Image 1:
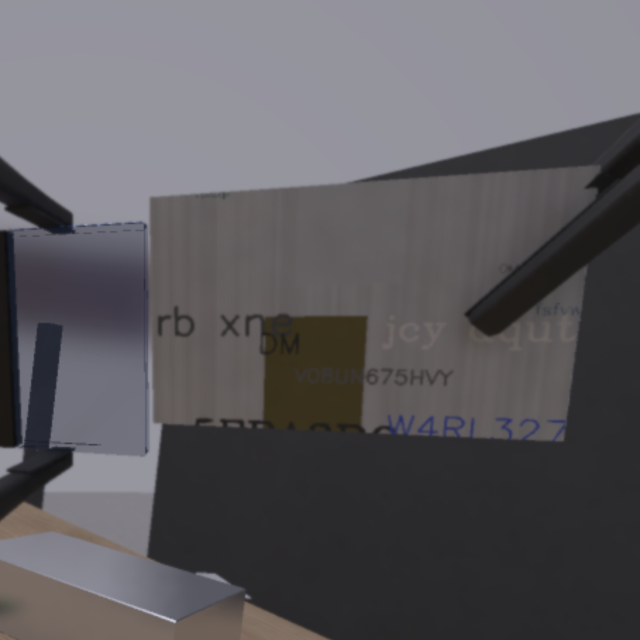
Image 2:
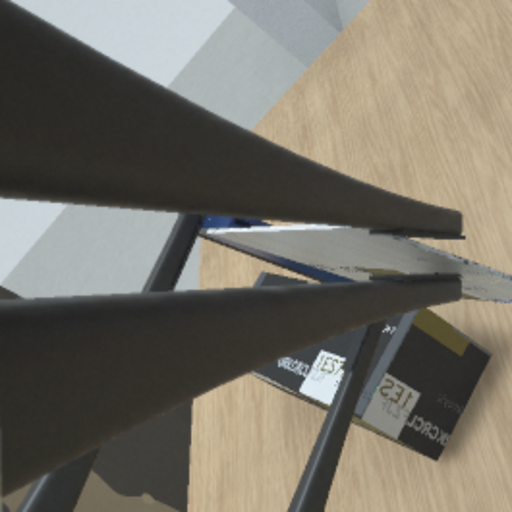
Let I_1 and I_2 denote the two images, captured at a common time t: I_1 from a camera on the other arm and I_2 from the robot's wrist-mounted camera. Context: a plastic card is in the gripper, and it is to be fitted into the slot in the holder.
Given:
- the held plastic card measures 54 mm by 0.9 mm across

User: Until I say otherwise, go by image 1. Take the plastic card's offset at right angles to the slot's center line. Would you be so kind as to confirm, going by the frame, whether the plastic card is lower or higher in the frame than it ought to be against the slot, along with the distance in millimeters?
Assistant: Higher, 6.7 mm
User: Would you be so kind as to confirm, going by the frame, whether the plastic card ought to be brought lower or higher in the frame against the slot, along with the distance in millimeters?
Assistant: Lower, 6.7 mm
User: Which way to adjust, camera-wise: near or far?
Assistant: Far.
